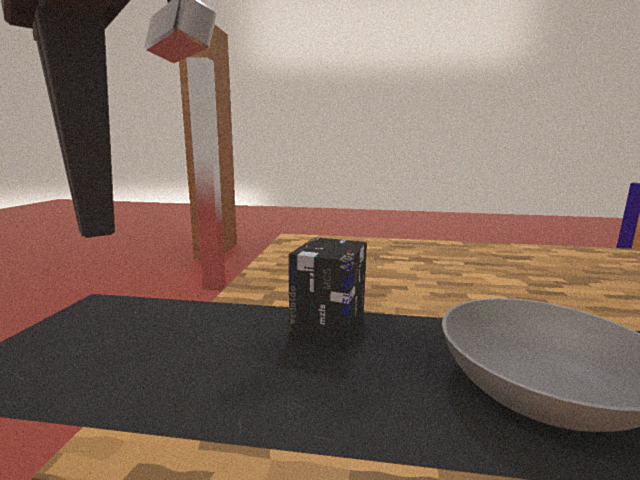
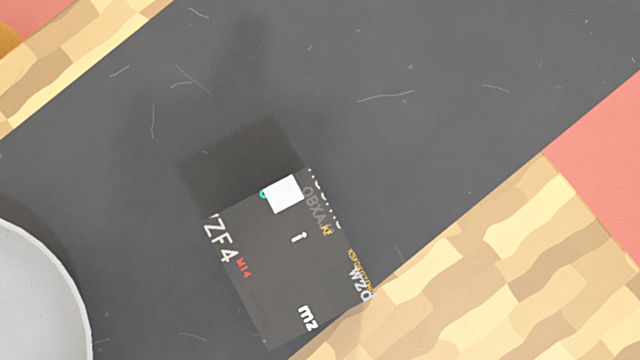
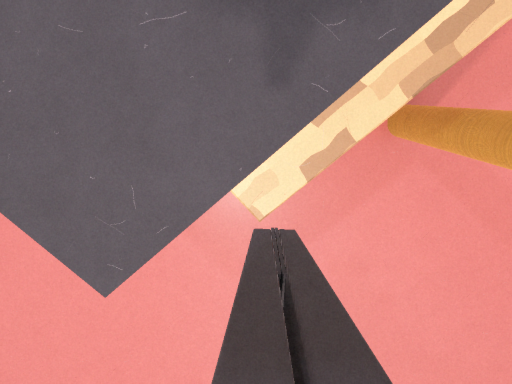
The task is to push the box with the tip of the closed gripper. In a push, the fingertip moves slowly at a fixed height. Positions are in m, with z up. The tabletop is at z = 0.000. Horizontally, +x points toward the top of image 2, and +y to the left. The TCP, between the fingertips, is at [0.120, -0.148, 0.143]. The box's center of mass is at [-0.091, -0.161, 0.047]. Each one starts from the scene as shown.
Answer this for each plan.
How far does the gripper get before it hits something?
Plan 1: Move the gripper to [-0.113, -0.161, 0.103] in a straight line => All the way
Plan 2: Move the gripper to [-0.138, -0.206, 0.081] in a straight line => About 0.214 m
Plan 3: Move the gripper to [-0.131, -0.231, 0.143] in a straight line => All the way
